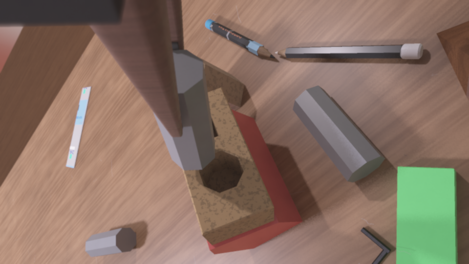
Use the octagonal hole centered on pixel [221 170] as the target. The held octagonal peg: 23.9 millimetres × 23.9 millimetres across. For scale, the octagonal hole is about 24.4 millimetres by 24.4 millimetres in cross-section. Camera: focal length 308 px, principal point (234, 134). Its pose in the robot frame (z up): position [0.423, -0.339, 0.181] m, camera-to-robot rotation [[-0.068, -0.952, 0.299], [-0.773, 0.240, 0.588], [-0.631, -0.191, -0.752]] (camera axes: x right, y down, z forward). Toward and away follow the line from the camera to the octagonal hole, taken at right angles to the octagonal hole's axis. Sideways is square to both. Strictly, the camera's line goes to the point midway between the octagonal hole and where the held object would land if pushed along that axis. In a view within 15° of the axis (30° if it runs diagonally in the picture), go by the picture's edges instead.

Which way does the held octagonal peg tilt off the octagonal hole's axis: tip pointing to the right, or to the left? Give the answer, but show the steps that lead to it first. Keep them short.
Tip at (193, 151)
30 mm back along its center line: (185, 119)
If it were straight, that would be at (179, 123)
The difference has a component of 6.8 px to the right
At about 2.1 px/mm, that's 6.8 / 2.1 = 3.2 mm
Its rear end leans asin(3.2 / 30) = 6° that way, so its tip points to the left
Final answer: left
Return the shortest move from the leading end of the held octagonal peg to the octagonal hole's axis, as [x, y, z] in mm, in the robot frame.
[-8.6, -12.5, -6.1]
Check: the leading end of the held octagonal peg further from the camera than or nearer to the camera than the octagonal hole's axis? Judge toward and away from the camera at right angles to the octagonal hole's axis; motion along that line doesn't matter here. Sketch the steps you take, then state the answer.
Tip at (193, 151), octagonal hole at (221, 170)
Gap along the axis ≈ 10.9 mm
Pushed straight in, it lands at (197, 159)
Its miss has a component of 20.4 px further from the camera
Scale that way ≈ 1.54 px/mm
Offset = 20.4 / 1.54 = 13.2 mm
Final answer: further
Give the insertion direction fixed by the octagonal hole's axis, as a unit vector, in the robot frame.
[-0.21, 0.54, -0.81]
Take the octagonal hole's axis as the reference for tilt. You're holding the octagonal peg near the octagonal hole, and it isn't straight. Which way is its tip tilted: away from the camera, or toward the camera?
toward
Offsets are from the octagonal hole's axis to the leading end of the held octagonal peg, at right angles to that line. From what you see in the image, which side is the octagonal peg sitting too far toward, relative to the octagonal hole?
The left
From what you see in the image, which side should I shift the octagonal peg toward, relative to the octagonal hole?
The right
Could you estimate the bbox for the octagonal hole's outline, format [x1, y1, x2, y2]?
[199, 151, 242, 191]
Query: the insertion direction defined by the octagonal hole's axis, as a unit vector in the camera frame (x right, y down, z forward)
[0.11, 0.48, 0.87]
